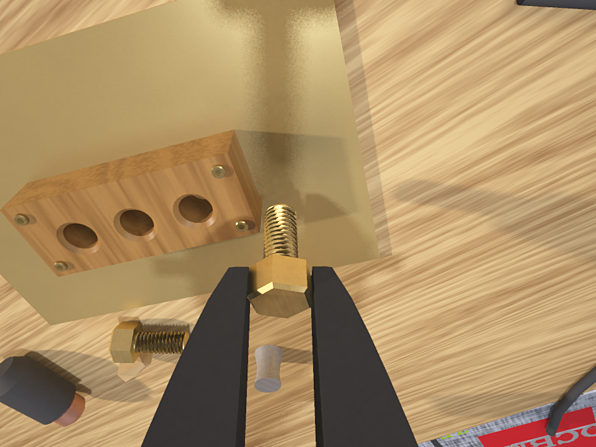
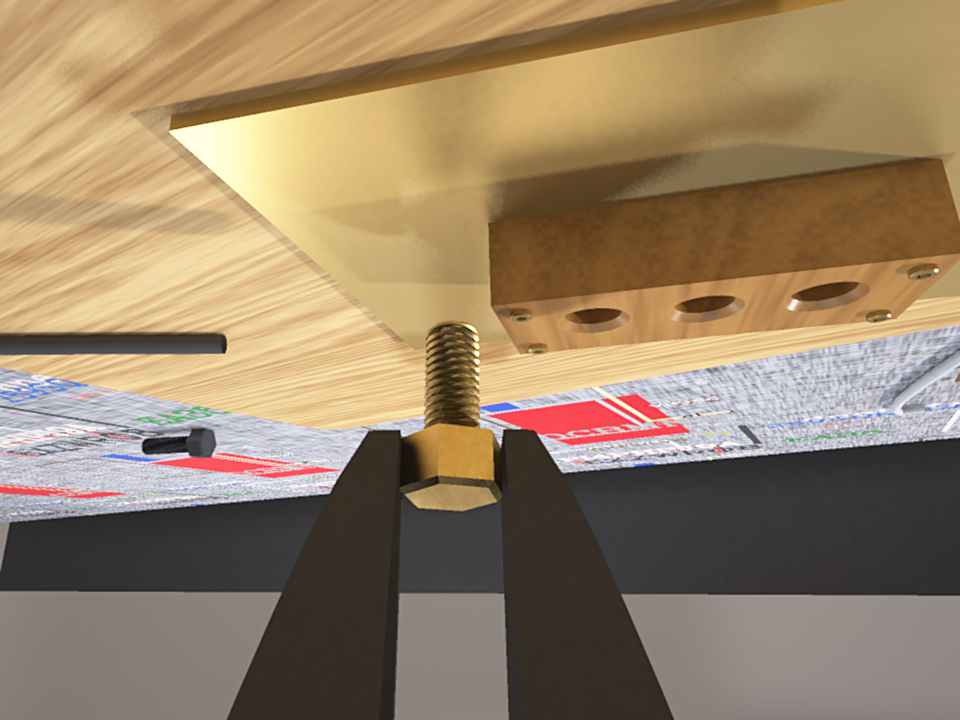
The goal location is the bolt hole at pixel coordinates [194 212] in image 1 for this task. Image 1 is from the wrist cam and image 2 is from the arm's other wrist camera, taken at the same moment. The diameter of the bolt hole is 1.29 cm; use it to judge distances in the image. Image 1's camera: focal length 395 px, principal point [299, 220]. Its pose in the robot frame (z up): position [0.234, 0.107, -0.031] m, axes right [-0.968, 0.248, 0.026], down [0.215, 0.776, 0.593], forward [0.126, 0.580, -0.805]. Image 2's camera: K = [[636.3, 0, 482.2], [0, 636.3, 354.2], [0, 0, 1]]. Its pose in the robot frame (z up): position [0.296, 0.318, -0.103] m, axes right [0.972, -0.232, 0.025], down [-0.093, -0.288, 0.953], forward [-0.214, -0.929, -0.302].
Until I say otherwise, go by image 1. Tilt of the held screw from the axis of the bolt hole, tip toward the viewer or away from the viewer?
Toward
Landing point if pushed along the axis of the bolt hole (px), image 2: [452, 323]
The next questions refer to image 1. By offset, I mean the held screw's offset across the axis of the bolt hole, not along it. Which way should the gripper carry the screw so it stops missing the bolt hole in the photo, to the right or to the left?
It should carry it to the left.
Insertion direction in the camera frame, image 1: [-0.03, -0.59, 0.80]
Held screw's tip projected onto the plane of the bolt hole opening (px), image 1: [280, 210]
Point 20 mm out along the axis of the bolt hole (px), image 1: [183, 246]
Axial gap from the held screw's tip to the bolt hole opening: 2.2 mm
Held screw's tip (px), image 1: [280, 214]
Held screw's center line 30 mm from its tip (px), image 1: [280, 282]
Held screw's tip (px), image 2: [452, 333]
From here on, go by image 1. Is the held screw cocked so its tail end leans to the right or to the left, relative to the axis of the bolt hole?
Right
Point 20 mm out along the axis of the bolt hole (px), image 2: [600, 407]
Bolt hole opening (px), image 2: [593, 321]
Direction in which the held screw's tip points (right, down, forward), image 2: [-0.02, -0.87, 0.49]
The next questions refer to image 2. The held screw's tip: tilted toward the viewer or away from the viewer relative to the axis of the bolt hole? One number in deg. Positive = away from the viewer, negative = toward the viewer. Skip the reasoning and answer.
12
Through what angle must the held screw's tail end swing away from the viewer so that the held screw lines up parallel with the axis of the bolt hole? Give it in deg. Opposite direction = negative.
12
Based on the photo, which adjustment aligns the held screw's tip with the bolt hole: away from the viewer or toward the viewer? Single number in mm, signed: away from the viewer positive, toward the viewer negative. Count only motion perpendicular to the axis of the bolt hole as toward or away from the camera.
3.0
